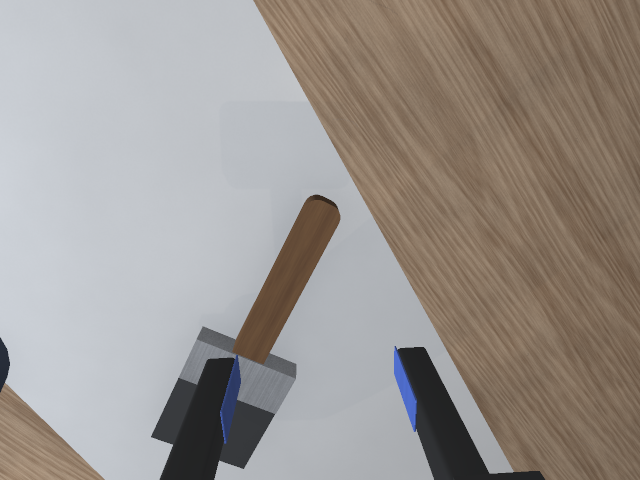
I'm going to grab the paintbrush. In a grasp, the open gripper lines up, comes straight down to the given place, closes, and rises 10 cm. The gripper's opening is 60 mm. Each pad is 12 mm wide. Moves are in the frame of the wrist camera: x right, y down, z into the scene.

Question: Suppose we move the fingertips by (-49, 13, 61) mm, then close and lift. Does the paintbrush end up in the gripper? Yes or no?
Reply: Yes

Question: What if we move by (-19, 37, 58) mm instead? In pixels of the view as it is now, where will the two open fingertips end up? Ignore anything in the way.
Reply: (227, 402) and (339, 395)

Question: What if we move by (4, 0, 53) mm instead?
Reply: (269, 334) and (383, 328)
